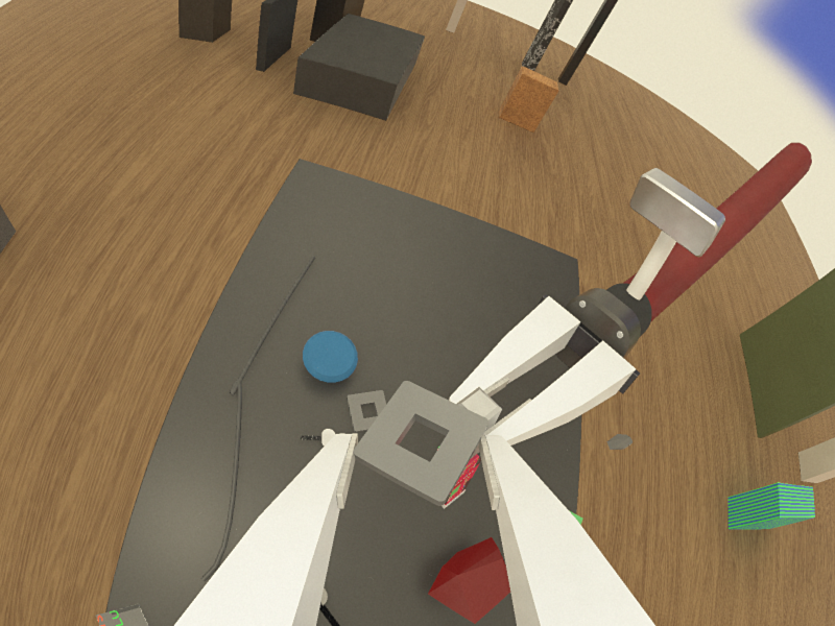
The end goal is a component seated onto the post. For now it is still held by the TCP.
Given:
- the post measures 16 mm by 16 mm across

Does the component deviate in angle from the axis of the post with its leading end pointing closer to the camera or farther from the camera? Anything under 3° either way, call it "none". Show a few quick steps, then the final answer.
Leading end at x=422, y=443
10 mm back along its center line: x=422, y=433
If it were straight, that would be at x=423, y=434
The difference has a component of 0.3 px farther from the camera
At about 2.21 px/mm, that's 0.3 / 2.21 = 0.1 mm
Its rear end leans asin(0.1 / 10) = 1° that way, so its leading end points closer to the camera
Answer: none
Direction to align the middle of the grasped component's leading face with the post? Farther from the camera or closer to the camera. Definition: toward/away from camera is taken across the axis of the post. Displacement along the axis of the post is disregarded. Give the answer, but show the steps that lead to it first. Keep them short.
Leading end at x=422, y=443, post at x=479, y=404
Gap along the axis ≈ 2.0 mm
Pushed straight on, it lands at x=421, y=445
Its miss has a component of 54.6 px closer to the camera
Scale that way ≈ 1.98 px/mm
Offset = 54.6 / 1.98 = 27.6 mm
Answer: Farther
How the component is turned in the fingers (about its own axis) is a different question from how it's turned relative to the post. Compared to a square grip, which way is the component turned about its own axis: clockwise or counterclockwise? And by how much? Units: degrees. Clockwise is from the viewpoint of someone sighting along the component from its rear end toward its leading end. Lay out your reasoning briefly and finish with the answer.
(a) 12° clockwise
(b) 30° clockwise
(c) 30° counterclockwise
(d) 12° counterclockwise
Across its leading end, its midline runs from x=380, y=421 to x=466, y=465
Square in the fingers, that would run from x=372, y=442 to x=471, y=443
So it's rolled about 30° clockwise
Answer: b
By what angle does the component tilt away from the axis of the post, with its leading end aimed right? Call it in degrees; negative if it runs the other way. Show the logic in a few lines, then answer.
Leading end at x=422, y=443
10 mm back along its center line: x=422, y=433
If it were straight, that would be at x=423, y=434
The difference has a component of 1.5 px left
At about 2.44 px/mm, that's 1.5 / 2.44 = 0.6 mm
Its rear end leans asin(0.6 / 10) = 3° that way, so its leading end points right
Answer: 3
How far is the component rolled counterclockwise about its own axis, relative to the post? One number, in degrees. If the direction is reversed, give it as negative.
20
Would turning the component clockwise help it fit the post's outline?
Yes.
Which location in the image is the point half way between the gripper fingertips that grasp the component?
x=418, y=441
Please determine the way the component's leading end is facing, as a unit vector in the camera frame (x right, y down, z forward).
[0.00, 0.68, 0.74]
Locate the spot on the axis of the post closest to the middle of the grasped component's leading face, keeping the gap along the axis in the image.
x=480, y=402
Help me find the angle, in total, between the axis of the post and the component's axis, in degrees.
3
